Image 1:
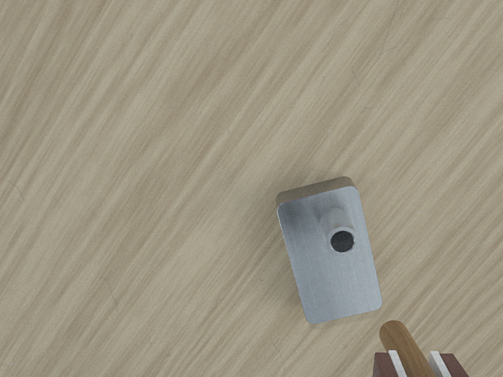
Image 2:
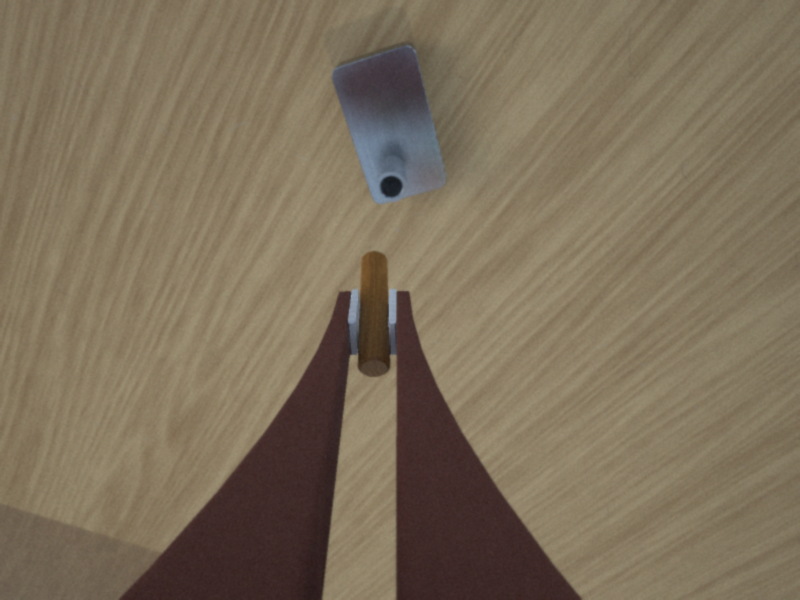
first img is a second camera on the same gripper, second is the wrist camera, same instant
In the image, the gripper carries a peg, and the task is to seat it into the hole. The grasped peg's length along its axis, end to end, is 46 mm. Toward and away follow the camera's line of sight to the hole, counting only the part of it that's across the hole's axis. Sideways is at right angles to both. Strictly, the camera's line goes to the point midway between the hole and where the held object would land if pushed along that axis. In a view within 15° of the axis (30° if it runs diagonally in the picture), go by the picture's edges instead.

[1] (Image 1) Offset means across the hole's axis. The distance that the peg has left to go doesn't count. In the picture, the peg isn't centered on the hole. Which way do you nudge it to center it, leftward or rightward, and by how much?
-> Leftward, 4 mm
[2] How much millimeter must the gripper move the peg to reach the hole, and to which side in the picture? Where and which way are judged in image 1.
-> 4 mm to the left
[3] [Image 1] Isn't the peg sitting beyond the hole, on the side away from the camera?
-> Yes
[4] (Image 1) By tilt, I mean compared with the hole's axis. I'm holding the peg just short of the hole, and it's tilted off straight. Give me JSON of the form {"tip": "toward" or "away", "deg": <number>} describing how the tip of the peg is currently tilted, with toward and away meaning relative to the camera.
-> {"tip": "away", "deg": 9.4}
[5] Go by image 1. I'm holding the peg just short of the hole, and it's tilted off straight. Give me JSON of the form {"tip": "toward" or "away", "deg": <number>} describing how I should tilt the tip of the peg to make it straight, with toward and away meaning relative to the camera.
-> {"tip": "toward", "deg": 9.4}
